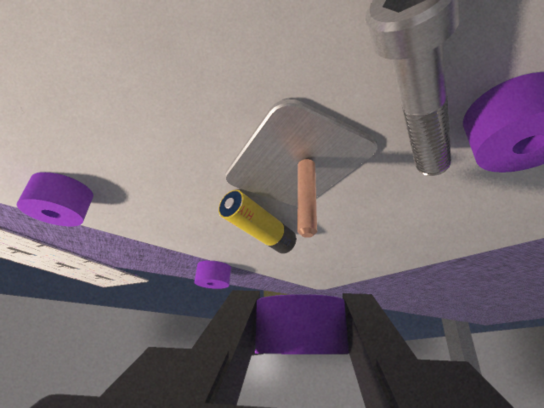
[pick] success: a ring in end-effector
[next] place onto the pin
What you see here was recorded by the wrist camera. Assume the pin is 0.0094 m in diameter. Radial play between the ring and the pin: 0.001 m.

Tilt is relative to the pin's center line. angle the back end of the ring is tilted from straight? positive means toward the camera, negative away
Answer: -5.1°
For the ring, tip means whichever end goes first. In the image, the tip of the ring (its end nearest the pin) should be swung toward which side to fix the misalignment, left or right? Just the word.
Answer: right
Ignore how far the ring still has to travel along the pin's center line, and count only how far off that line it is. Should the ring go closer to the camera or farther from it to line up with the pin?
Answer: Closer
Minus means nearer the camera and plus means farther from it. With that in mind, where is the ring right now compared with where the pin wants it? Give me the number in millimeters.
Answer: +3.2 mm
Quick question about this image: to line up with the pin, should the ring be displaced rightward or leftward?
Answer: It should be displaced rightward.
